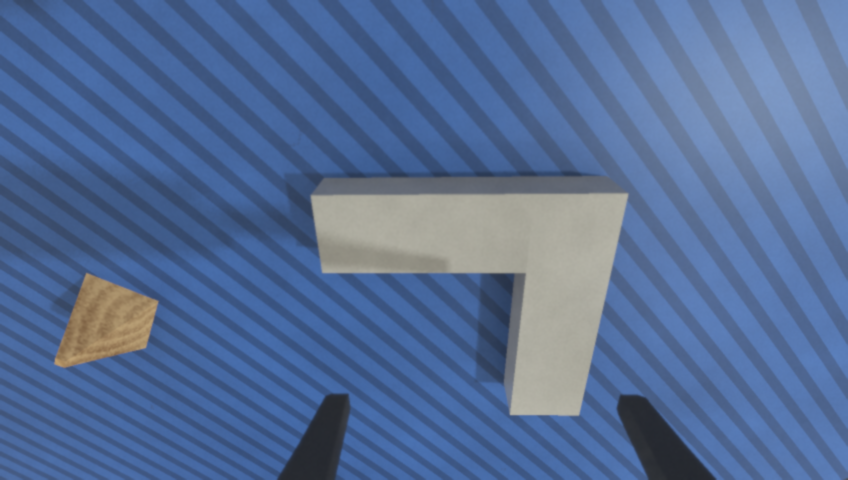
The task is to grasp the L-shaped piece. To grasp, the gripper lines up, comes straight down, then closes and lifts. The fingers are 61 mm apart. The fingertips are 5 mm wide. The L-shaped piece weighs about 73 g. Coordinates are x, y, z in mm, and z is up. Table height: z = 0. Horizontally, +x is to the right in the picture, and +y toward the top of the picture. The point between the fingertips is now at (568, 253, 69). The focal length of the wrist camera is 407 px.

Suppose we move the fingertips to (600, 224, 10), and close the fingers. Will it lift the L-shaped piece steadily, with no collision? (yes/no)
yes

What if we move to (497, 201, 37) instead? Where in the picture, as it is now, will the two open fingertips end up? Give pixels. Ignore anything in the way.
(181, 425) and (348, 426)

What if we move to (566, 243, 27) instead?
(367, 320) and (552, 319)
